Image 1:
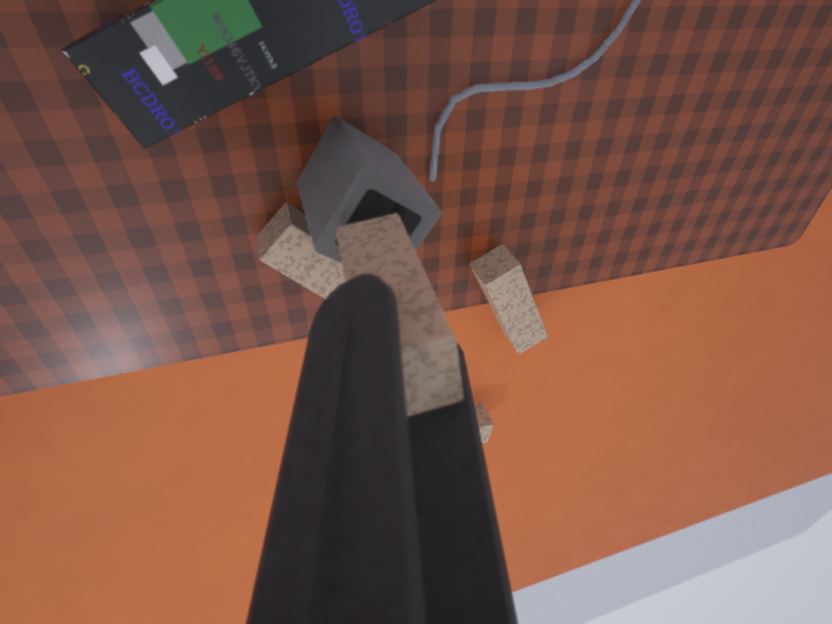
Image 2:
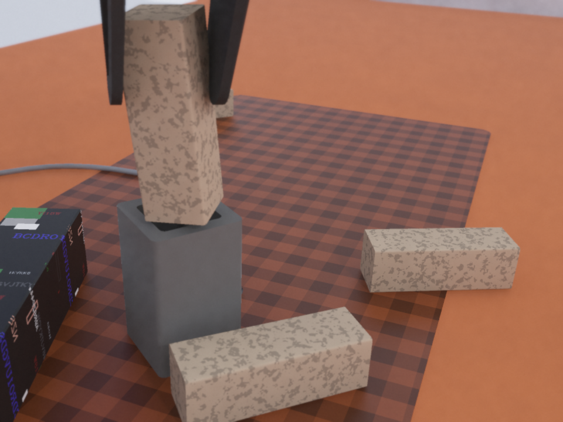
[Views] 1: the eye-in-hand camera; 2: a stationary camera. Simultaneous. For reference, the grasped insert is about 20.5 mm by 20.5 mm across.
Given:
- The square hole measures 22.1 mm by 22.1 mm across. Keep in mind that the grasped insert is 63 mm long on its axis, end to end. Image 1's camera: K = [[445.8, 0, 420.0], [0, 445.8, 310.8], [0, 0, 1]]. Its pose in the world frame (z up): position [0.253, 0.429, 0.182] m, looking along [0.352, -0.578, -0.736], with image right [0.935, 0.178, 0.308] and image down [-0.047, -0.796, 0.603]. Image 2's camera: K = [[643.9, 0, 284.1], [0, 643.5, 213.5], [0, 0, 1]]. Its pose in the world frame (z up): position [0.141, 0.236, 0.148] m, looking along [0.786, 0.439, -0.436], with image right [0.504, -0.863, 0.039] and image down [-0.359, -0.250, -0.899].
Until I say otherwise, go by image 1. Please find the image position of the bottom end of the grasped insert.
(373, 248)
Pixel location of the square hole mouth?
(379, 230)
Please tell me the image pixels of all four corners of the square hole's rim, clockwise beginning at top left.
(368, 186), (423, 217), (388, 268), (333, 243)
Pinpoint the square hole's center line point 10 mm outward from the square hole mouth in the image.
(386, 245)
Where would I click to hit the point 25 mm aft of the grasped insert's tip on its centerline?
(386, 289)
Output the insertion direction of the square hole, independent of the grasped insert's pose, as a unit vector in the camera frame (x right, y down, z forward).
[-0.31, -0.60, 0.74]
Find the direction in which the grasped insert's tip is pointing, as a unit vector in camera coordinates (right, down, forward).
[-0.23, -0.57, 0.79]
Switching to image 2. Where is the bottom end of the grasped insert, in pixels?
(185, 207)
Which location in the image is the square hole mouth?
(178, 211)
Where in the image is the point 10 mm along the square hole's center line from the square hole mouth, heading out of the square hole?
(177, 184)
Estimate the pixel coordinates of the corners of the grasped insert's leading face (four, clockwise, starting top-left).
(167, 191), (224, 195), (205, 225), (144, 221)
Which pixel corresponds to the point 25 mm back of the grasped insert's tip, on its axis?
(176, 136)
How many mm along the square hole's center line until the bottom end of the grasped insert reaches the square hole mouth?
3.6 mm
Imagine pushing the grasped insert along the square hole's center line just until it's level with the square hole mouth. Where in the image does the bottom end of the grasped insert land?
(185, 217)
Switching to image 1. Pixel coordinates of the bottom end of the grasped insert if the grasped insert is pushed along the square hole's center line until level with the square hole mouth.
(371, 242)
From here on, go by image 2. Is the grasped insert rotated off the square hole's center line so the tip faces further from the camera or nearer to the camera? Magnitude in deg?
2.8° further
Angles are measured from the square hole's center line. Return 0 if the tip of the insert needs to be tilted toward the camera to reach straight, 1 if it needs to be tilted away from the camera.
0
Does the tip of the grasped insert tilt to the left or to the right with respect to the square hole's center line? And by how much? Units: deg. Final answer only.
5.0° right
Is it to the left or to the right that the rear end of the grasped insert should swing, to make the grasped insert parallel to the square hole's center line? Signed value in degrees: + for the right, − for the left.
5.0
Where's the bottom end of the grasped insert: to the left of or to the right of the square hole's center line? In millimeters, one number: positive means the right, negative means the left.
2.3
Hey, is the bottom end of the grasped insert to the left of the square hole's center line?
No
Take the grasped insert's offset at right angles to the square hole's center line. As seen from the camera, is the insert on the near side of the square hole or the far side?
near
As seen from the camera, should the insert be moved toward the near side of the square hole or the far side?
far
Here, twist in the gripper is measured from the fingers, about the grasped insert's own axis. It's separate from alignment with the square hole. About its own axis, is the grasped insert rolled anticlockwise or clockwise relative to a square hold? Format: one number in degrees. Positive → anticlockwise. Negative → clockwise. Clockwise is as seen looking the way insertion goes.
-29.4
